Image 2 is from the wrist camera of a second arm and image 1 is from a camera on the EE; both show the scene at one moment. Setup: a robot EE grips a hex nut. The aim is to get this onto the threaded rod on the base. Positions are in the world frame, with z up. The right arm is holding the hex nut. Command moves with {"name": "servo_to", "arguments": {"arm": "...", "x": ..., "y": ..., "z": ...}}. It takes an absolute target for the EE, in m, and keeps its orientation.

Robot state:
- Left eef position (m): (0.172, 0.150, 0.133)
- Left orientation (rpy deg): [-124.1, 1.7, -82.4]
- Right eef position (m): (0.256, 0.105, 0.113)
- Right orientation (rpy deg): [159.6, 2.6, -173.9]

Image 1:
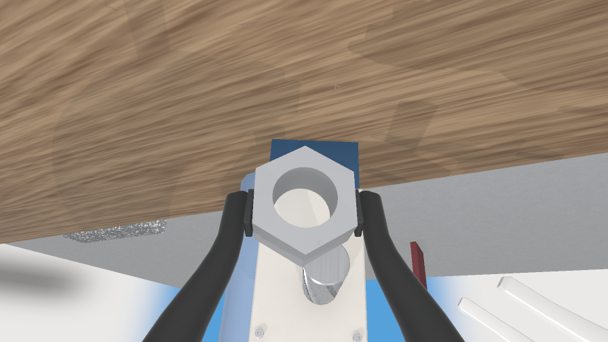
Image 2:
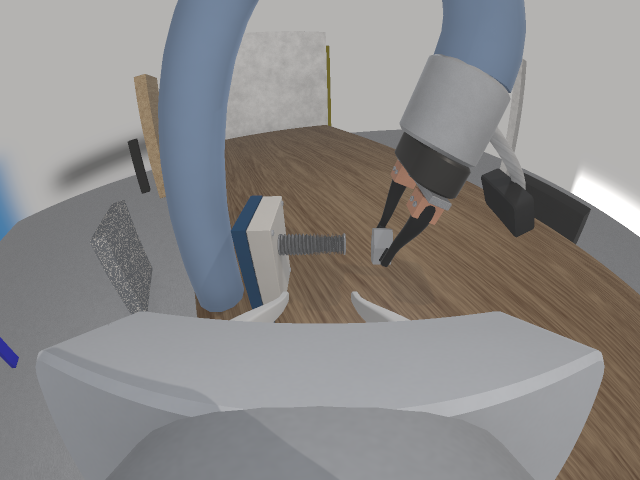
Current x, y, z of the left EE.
(0.172, 0.150, 0.133)
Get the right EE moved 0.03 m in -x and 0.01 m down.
{"name": "servo_to", "arguments": {"arm": "right", "x": 0.226, "y": 0.105, "z": 0.103}}
